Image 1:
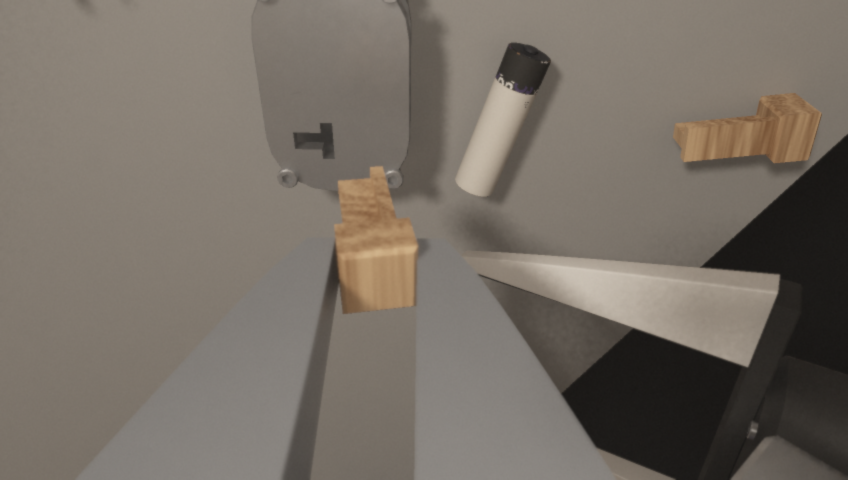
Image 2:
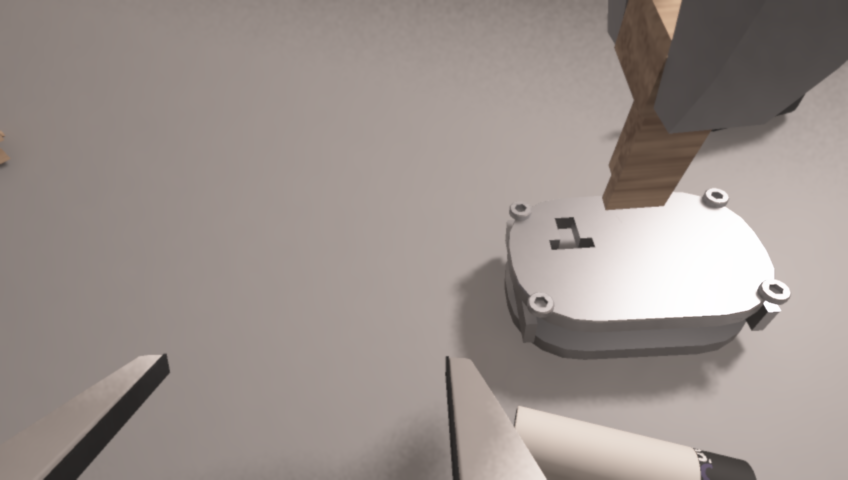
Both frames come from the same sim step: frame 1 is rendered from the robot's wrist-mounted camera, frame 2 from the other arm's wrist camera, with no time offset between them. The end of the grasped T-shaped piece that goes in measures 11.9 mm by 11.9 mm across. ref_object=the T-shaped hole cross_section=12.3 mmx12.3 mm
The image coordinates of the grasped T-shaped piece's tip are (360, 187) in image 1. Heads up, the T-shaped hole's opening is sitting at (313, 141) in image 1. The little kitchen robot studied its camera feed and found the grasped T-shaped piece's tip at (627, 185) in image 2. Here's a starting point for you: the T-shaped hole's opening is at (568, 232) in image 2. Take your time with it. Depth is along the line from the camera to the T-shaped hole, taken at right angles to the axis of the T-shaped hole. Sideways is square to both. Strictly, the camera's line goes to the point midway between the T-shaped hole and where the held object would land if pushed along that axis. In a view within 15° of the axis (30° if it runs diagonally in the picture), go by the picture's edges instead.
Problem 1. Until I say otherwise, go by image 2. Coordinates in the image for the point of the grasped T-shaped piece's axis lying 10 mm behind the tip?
(642, 154)
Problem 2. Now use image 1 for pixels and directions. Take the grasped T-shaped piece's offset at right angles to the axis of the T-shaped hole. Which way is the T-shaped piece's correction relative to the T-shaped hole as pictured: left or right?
Left
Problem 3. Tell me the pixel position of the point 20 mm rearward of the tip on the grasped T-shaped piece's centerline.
(369, 229)
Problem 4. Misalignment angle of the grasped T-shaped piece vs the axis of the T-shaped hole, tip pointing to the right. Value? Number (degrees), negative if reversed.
-10
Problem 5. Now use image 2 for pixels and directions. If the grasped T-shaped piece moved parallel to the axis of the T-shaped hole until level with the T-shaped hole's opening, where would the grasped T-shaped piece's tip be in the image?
(595, 280)
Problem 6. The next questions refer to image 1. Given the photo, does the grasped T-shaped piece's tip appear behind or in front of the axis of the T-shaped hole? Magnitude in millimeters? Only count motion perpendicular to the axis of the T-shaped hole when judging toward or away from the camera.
In front, 8.0 mm
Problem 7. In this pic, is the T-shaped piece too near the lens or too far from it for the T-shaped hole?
Too near
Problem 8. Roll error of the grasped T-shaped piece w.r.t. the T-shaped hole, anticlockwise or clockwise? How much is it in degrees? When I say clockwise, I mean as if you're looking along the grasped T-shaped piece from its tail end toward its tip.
0 deg
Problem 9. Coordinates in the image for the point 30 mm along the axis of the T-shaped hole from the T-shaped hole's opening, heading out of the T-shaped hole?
(297, 189)
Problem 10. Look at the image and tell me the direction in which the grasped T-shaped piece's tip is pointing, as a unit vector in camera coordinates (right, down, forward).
[-0.18, -0.57, 0.80]
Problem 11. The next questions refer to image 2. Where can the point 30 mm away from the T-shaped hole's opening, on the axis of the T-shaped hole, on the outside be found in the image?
(587, 150)
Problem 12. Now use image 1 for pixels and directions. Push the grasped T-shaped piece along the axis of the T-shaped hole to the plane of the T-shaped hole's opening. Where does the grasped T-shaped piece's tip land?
(369, 132)
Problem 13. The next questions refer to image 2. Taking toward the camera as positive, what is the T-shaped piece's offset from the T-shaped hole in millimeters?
14.8 mm
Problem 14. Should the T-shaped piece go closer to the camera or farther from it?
Farther
